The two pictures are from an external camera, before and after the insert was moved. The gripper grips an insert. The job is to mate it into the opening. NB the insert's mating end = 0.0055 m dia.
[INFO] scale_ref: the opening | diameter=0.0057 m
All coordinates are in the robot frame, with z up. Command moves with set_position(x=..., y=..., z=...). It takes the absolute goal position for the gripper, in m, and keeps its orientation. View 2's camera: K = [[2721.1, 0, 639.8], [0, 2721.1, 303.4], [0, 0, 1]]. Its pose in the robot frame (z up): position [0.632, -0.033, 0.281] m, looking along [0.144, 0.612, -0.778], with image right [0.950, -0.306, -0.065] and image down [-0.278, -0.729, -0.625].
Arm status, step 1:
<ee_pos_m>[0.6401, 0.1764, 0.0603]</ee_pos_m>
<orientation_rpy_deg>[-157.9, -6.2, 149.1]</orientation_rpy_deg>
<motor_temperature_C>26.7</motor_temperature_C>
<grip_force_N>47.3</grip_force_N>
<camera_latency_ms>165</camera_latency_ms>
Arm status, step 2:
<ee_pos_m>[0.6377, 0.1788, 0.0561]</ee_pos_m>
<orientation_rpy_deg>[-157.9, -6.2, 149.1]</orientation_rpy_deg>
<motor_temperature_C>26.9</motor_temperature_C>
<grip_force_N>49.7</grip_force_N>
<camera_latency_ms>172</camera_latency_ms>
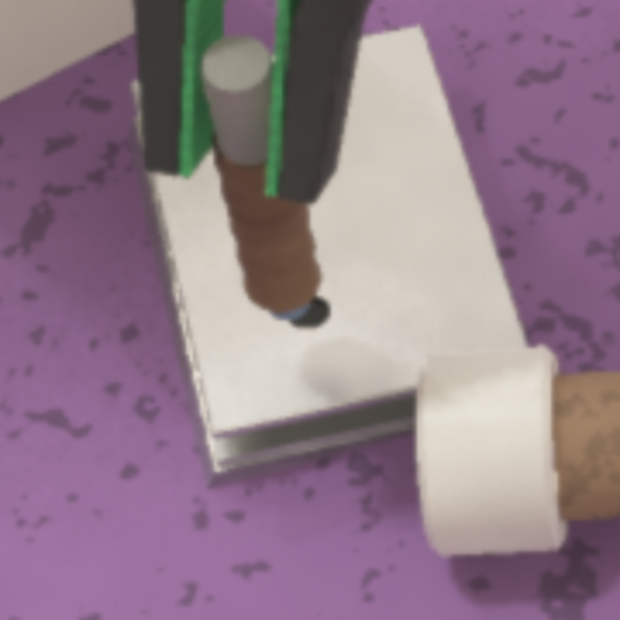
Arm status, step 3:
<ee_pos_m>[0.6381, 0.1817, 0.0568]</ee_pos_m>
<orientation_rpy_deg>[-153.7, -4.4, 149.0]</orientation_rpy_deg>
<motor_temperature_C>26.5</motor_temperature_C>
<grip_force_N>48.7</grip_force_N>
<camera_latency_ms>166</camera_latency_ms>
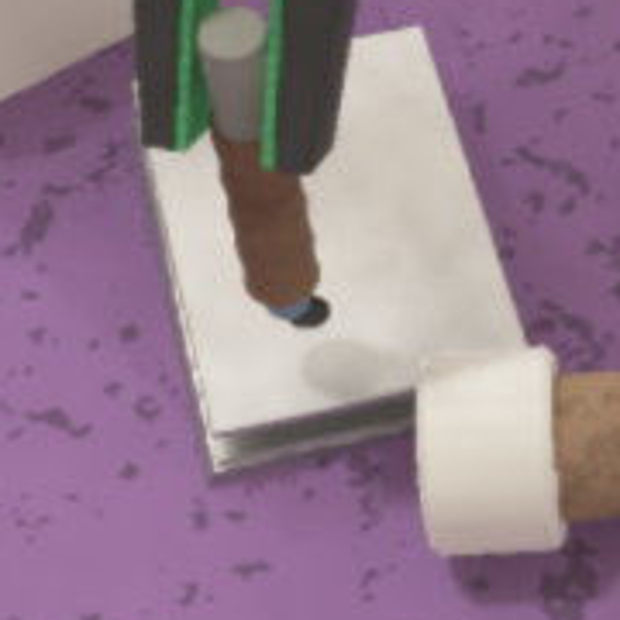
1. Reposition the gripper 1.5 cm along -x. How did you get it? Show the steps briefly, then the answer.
Now at [0.6381, 0.1817, 0.0568]
Move by [-0.0150, 0.0000, 0.0000]
x: 0.6381 - 0.0150 = 0.6231
y: 0.1817 + 0.0000 = 0.1817
z: 0.0568 + 0.0000 = 0.0568
So: set_position(x=0.6231, y=0.1817, z=0.0568)
